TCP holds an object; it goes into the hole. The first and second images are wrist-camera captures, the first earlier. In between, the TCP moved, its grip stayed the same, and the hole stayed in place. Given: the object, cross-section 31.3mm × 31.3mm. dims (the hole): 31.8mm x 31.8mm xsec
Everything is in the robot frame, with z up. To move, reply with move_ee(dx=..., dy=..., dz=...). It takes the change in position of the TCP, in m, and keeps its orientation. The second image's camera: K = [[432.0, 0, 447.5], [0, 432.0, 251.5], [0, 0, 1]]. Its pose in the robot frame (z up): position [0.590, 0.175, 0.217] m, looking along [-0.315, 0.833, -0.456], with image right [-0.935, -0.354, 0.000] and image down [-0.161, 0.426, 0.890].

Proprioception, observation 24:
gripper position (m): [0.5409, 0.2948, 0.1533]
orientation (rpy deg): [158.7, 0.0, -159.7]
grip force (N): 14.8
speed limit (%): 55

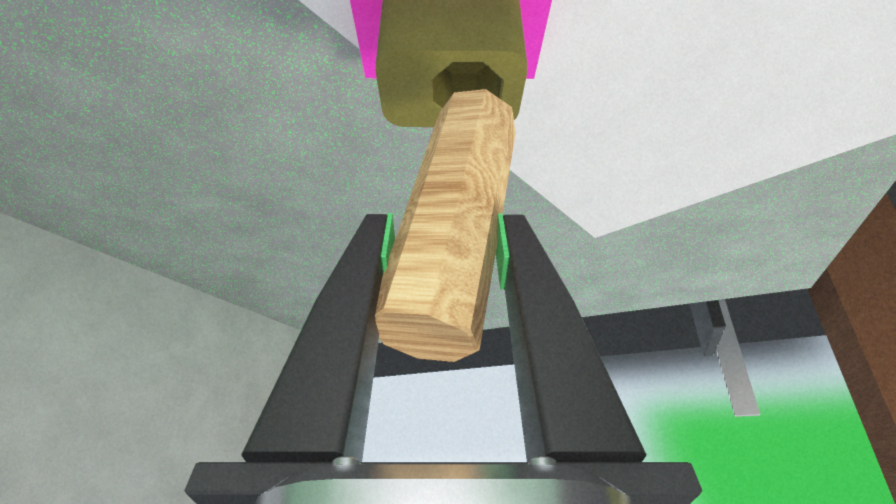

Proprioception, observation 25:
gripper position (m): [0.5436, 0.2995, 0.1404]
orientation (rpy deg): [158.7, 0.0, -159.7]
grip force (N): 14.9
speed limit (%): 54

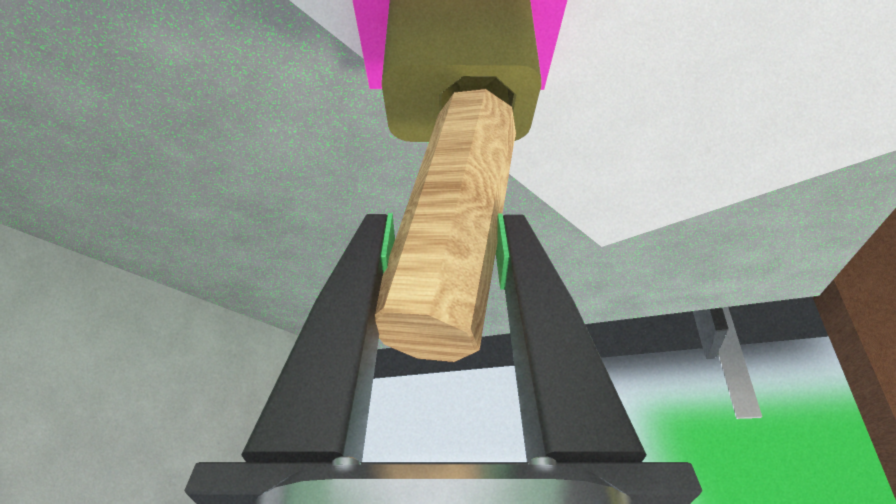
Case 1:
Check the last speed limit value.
54%
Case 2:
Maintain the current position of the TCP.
move_ee(dx=0.0000, dy=0.0000, dz=0.0000)
